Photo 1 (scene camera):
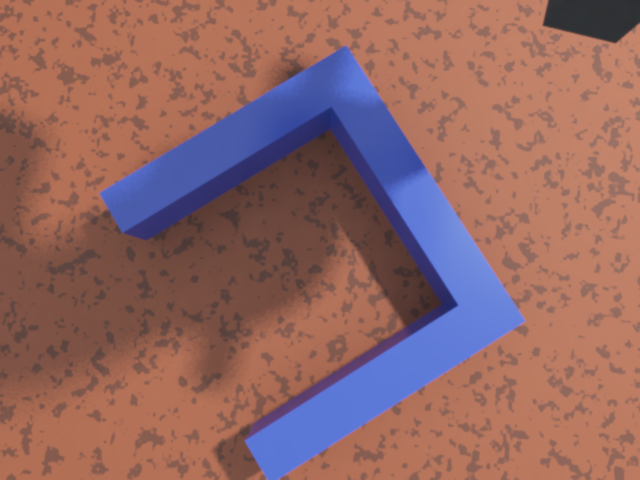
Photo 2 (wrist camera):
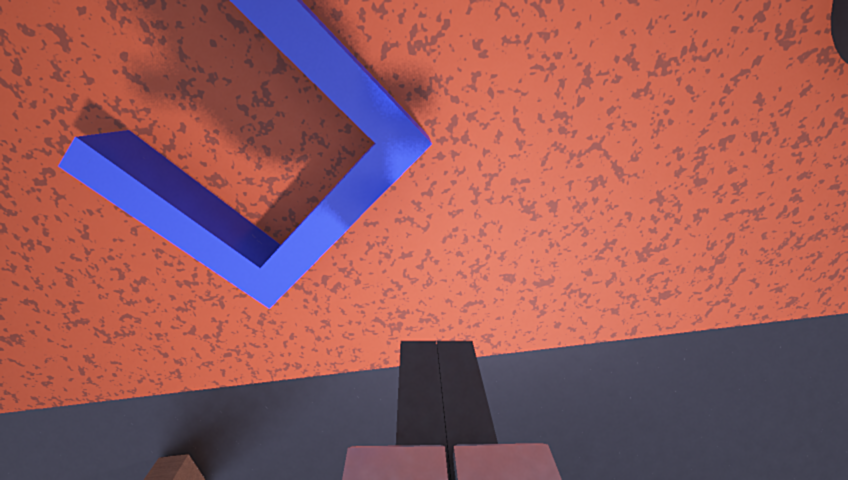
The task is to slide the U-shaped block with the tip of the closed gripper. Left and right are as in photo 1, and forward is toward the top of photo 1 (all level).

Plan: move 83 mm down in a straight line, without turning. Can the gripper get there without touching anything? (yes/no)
yes
